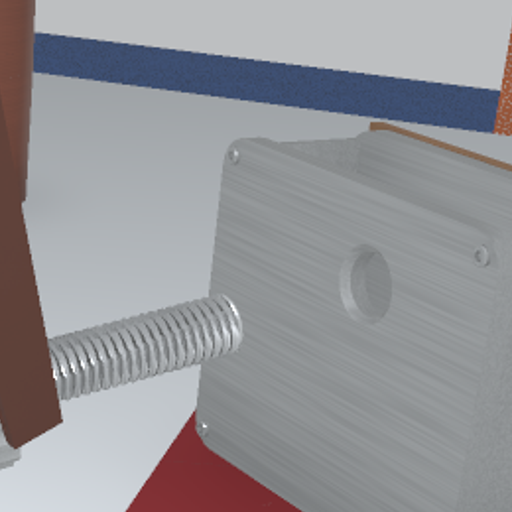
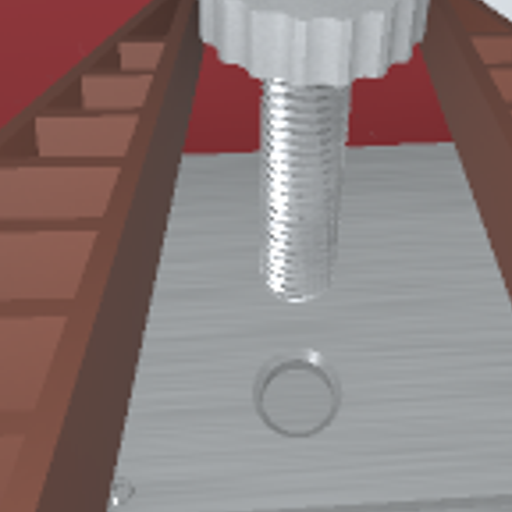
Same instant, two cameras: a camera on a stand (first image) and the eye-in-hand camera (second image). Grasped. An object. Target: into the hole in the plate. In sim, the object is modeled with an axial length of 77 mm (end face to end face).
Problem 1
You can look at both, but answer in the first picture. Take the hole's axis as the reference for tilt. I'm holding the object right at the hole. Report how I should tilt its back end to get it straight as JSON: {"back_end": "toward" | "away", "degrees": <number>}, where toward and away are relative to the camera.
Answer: {"back_end": "toward", "degrees": 6}

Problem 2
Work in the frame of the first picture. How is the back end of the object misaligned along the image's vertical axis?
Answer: Tilted down

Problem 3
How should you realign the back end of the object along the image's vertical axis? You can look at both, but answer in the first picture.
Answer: Tilt it up

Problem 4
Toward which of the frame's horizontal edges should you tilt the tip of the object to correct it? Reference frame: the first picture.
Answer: Toward the bottom edge

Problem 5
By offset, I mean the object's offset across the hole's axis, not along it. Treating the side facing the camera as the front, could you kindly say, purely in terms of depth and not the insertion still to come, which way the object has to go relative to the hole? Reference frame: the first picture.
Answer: Toward the front

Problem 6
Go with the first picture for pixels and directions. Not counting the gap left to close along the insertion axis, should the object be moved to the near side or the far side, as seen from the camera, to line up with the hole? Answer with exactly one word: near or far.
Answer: near

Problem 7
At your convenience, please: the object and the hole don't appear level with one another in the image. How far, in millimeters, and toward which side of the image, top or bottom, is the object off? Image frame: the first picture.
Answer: Toward the bottom, 5.7 mm

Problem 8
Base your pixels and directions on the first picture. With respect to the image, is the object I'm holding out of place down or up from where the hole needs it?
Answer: down

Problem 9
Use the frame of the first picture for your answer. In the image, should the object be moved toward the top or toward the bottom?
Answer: Top
